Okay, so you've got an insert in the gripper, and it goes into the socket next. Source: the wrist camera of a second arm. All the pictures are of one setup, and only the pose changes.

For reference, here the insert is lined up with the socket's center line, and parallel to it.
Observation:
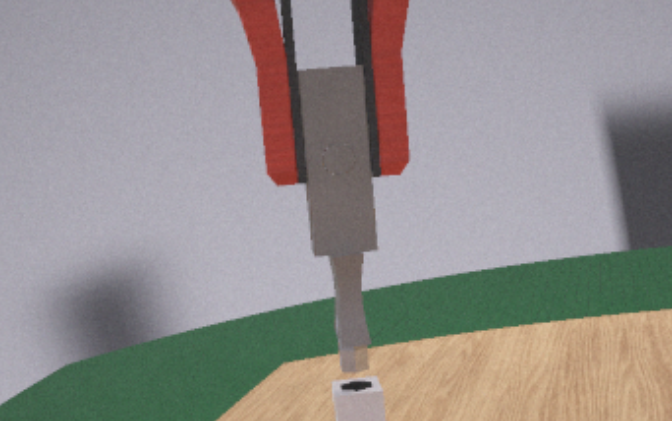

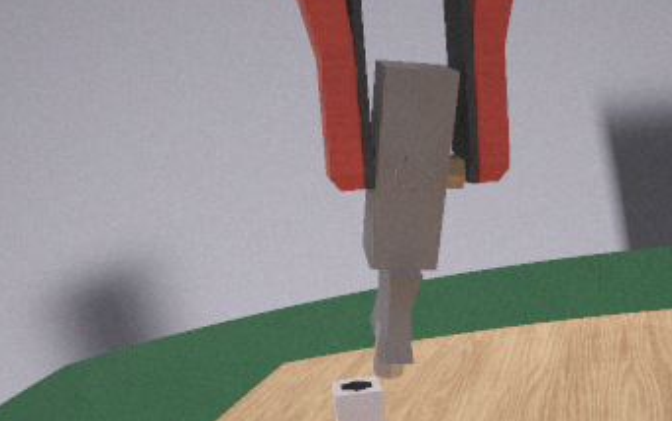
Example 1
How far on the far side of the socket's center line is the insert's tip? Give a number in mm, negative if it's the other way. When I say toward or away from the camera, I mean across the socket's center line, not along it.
-3
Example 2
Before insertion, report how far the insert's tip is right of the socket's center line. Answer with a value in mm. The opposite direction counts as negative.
5
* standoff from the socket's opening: 3 mm

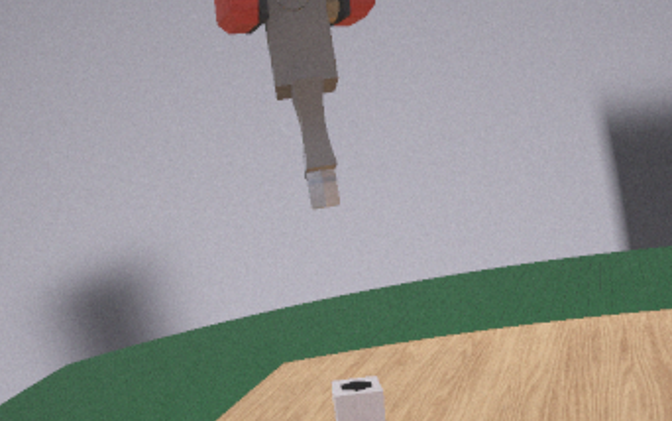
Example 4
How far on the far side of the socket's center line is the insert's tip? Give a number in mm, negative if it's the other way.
2
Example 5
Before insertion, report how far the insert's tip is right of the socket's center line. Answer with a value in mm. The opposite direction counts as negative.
-2
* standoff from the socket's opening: 28 mm

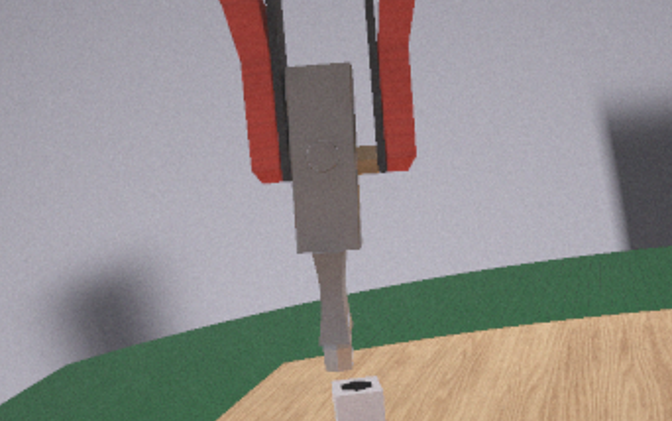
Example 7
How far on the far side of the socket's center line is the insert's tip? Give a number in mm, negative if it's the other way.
-1
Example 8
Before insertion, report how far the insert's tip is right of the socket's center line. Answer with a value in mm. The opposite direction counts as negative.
-2
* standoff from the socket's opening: 3 mm

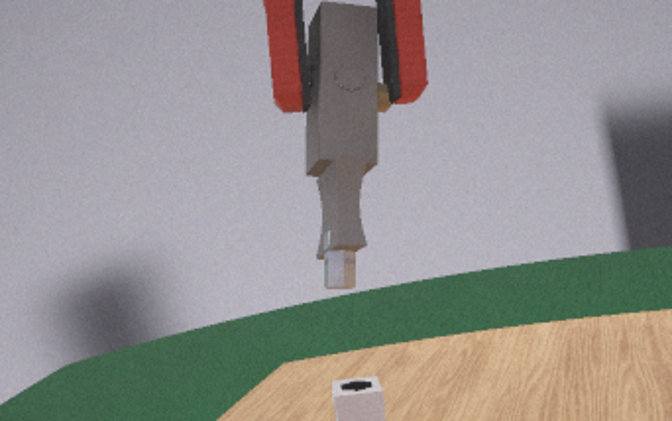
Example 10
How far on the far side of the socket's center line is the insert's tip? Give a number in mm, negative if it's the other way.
1
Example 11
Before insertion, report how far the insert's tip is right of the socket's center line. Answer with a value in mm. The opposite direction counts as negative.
-1
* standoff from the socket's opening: 16 mm

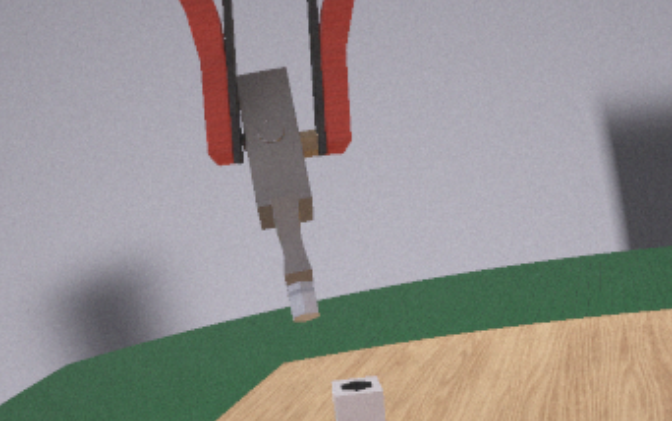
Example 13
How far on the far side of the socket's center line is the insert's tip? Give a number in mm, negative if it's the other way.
7
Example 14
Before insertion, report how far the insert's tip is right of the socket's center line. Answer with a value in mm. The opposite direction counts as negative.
-7
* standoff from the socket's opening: 10 mm

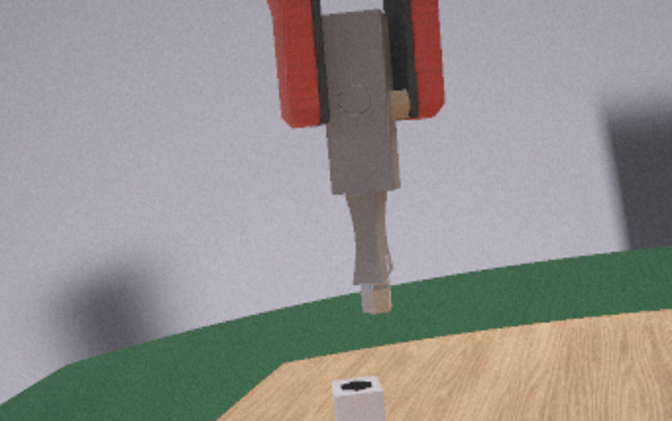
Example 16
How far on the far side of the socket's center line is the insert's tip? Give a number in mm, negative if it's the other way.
2
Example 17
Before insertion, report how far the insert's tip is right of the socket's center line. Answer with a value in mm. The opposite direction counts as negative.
4
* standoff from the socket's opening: 11 mm
